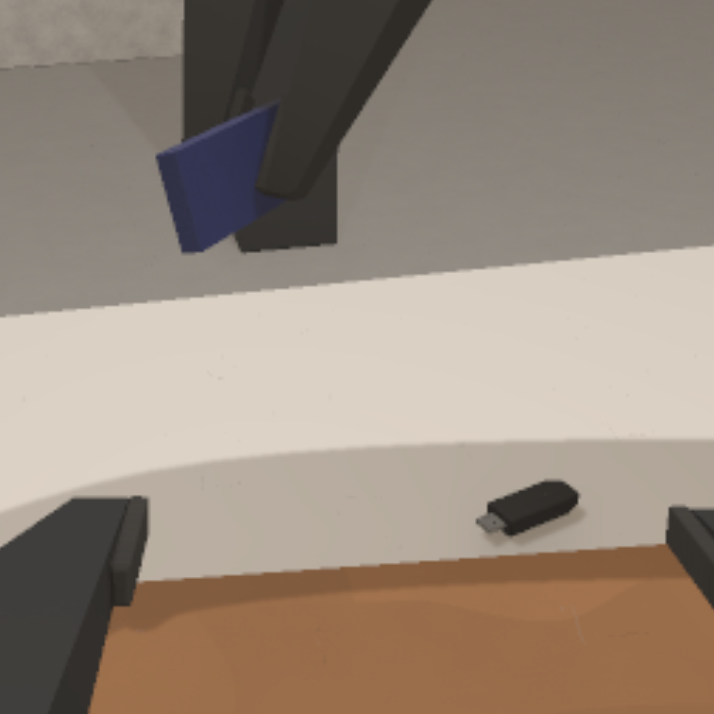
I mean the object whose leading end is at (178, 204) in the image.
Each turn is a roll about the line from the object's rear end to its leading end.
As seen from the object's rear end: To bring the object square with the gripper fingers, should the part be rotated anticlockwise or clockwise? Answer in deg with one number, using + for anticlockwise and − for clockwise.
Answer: +16
